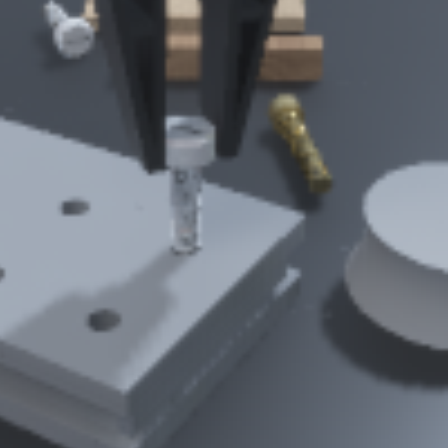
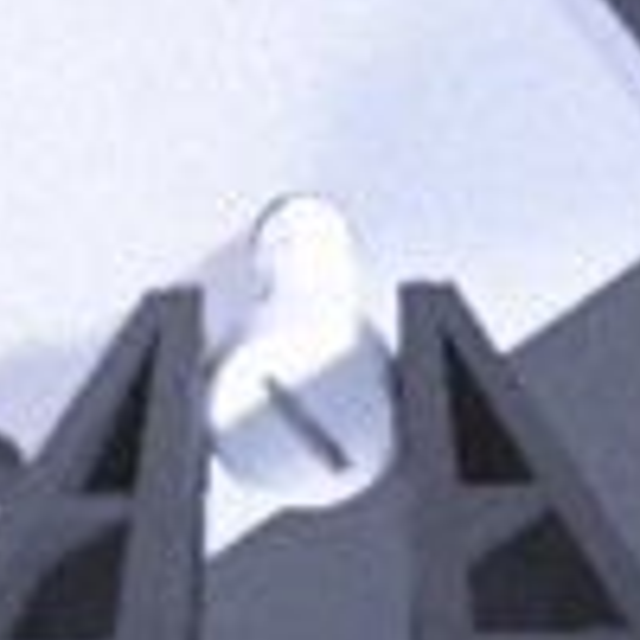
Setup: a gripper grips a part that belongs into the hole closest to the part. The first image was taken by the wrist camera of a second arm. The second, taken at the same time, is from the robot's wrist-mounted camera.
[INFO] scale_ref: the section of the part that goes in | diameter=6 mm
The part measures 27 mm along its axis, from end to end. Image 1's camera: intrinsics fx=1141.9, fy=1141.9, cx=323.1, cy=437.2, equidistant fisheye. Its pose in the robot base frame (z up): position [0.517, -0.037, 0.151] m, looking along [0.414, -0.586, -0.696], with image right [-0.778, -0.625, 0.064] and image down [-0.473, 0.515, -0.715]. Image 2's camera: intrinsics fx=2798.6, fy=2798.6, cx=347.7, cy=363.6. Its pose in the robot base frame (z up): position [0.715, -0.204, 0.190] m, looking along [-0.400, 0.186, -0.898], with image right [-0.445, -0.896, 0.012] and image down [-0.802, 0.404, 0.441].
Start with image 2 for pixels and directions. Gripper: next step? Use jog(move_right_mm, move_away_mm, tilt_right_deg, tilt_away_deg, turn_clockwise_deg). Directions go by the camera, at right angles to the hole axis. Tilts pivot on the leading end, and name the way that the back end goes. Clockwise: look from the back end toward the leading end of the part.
jog(-0.2, 0.0, 0, 0, 0)
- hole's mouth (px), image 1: (185, 246)
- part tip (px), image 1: (186, 245)
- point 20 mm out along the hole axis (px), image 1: (184, 159)
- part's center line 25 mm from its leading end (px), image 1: (185, 135)
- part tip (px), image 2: (303, 239)
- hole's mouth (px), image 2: (301, 238)
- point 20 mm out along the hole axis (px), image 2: (300, 373)
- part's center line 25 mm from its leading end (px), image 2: (303, 412)
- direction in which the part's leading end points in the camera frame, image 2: [-0.01, -0.44, 0.90]
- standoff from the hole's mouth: 0.0 cm
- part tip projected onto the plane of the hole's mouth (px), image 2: (303, 238)
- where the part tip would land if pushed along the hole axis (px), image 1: (186, 245)
